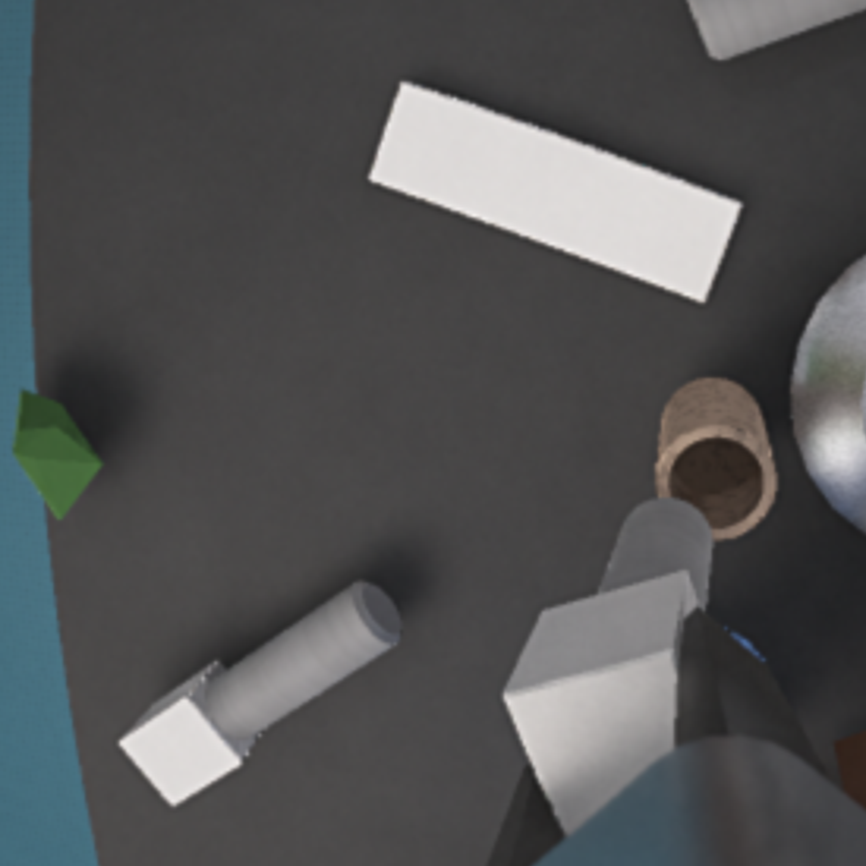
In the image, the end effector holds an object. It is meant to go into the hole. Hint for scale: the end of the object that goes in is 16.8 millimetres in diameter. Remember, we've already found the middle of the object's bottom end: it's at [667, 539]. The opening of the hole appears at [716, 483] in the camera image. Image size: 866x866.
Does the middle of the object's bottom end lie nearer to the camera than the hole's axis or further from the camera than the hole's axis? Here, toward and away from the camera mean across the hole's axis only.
Further
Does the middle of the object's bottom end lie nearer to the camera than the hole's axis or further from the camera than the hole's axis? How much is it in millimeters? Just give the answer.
9 mm further
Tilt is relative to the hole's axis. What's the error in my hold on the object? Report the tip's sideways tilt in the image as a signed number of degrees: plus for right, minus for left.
3°
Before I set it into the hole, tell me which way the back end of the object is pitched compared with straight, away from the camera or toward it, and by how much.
Toward the camera by 2°
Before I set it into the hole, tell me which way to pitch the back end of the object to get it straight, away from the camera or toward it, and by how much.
Away from the camera by 2°
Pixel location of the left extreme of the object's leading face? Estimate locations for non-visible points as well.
[630, 538]
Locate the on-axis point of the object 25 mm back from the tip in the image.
[655, 588]
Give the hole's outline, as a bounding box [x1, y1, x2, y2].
[668, 437, 764, 528]
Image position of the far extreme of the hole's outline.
[715, 528]
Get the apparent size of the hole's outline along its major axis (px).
97
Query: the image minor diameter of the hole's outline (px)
91
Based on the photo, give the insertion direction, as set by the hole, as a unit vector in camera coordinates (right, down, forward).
[0.06, -0.22, 0.97]
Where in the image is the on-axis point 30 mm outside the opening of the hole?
[720, 539]
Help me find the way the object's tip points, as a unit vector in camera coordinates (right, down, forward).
[0.11, -0.19, 0.97]
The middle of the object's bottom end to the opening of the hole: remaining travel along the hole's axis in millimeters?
5 mm
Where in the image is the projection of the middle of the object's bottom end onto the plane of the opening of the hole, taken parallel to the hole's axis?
[667, 529]
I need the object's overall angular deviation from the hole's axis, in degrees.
3
